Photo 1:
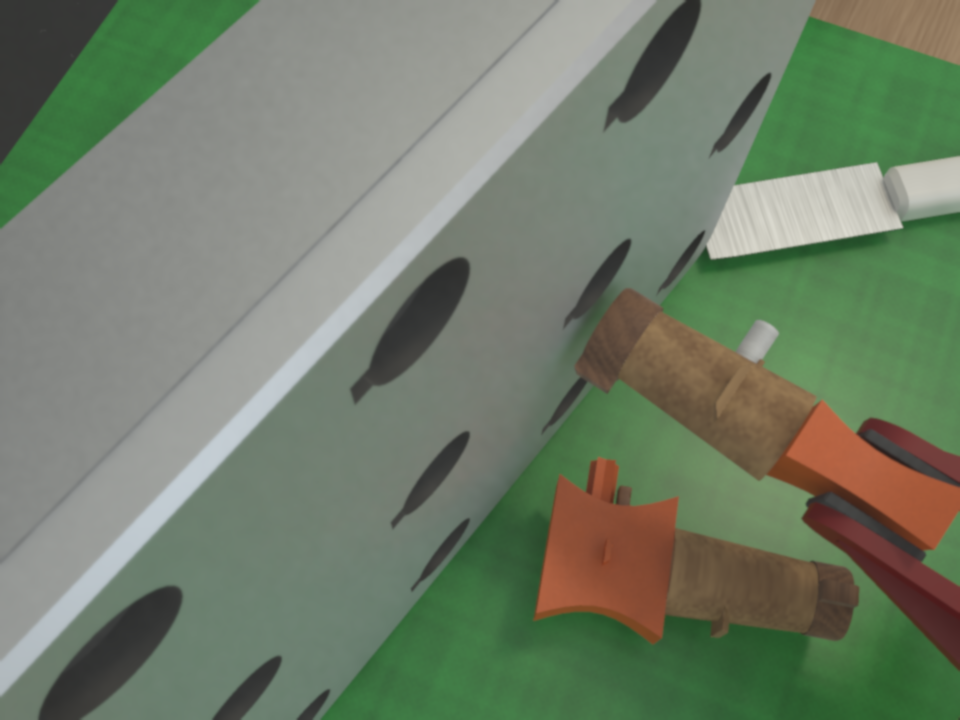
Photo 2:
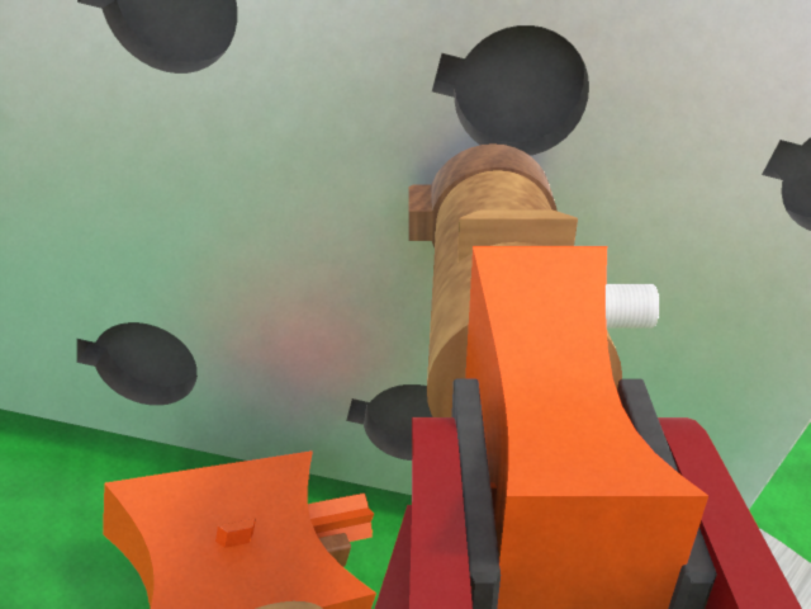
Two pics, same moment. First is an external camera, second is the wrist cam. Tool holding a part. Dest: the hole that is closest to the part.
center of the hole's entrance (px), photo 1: (602, 279)
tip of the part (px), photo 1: (604, 323)
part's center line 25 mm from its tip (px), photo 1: (702, 384)
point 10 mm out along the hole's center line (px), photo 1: (641, 306)
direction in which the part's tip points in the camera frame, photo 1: [-0.82, -0.54, 0.20]
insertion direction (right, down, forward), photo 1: [-0.78, -0.58, 0.23]
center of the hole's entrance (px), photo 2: (521, 94)
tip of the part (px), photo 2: (488, 198)
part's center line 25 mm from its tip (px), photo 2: (504, 285)
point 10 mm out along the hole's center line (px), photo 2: (525, 117)
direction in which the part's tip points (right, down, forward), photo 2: [0.00, -0.57, 0.82]
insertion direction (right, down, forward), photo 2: [0.06, -0.55, 0.83]
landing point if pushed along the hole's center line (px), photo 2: (487, 188)
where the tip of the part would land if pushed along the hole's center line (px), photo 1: (592, 314)
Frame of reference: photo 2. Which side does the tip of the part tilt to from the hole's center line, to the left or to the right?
left
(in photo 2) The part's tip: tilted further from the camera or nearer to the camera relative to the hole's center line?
nearer
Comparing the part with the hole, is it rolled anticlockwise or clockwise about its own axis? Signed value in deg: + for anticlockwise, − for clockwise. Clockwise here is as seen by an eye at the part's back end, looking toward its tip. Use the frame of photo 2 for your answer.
13
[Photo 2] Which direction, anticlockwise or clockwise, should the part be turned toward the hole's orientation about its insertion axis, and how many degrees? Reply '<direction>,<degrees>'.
clockwise,13
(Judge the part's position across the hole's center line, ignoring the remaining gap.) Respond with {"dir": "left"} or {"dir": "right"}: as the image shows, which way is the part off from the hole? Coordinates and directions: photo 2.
{"dir": "left"}
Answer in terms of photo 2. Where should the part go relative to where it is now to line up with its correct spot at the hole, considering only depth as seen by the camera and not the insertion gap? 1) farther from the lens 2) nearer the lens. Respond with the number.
2
